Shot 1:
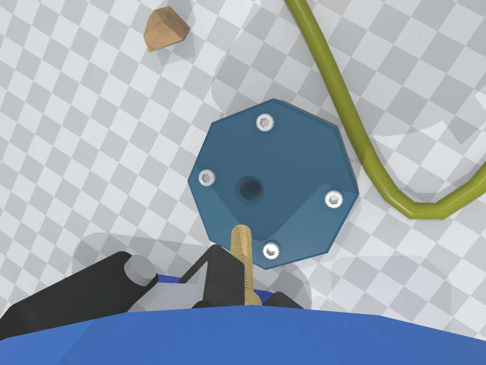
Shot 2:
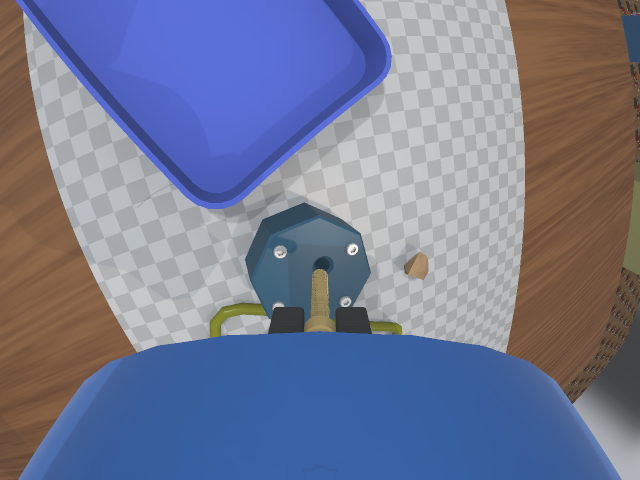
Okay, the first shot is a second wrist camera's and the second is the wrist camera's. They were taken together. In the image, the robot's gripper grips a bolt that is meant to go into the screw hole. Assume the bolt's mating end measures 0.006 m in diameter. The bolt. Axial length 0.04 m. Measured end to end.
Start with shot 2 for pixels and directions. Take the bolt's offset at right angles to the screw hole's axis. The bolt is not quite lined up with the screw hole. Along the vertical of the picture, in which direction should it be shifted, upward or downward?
Downward
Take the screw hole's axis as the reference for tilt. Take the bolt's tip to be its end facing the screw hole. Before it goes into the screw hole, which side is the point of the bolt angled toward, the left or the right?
It's angled toward the right.
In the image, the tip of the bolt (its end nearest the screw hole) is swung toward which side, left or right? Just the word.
right
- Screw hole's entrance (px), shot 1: (249,190)
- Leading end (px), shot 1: (241,232)
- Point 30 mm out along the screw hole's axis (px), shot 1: (224,210)
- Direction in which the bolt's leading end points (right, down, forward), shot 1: [0.00, -0.35, 0.94]
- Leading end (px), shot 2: (320,275)
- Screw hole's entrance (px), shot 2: (323,266)
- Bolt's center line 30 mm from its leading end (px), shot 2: (320,320)
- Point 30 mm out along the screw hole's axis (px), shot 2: (348,298)
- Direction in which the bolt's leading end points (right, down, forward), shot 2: [0.00, -0.35, 0.94]
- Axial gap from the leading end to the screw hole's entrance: 19.1 mm
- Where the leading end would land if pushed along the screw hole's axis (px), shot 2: (306,256)
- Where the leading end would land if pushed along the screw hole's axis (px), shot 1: (254,217)
